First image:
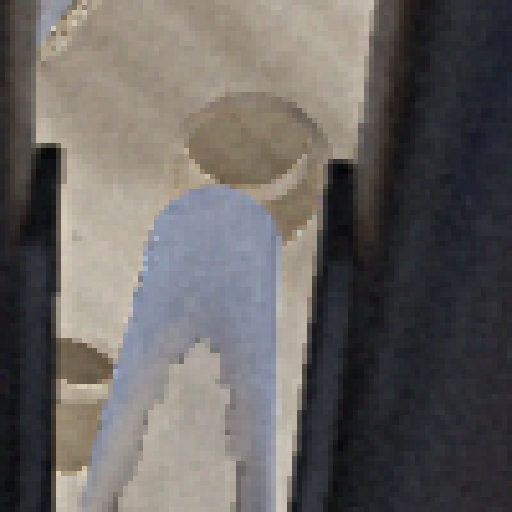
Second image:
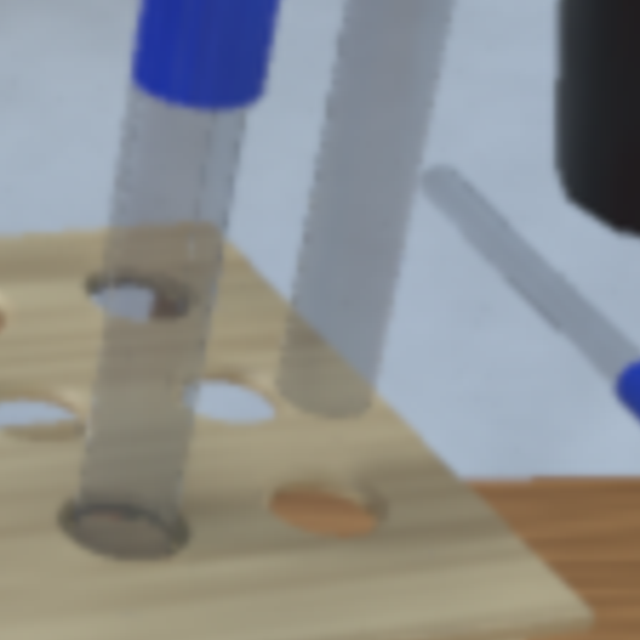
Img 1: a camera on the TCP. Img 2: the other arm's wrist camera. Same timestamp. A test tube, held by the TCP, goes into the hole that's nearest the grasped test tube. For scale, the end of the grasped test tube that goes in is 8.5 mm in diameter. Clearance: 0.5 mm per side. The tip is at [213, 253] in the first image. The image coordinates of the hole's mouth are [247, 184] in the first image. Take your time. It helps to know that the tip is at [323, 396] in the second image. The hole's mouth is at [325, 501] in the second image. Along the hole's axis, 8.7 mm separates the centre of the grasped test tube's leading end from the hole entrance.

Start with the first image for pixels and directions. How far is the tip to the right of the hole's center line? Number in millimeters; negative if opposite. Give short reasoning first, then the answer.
Tip at [213, 253], hole at [247, 184]
Gap along the axis ≈ 8.7 mm
Pushed straight in, it lands at [215, 225]
Its miss has a component of 31.2 px to the left
Scale that way ≈ 15.51 px/mm
Offset = 31.2 / 15.51 = 2.0 mm
So: -2.0
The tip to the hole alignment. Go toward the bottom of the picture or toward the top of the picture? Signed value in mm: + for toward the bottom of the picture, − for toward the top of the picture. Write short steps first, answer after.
Tip at [213, 253], hole at [247, 184]
Gap along the axis ≈ 8.7 mm
Pushed straight in, it lands at [215, 225]
Its miss has a component of 41.3 px toward the bottom of the picture
Scale that way ≈ 15.88 px/mm
Offset = 41.3 / 15.88 = 2.6 mm
So: -2.6
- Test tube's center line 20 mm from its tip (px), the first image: [202, 336]
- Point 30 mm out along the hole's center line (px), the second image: [386, 196]
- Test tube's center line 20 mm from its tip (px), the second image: [363, 190]
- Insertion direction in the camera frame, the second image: [-0.11, 0.89, 0.44]
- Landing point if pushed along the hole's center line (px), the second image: [307, 481]
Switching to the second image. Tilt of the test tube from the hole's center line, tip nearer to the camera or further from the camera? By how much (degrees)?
1° nearer
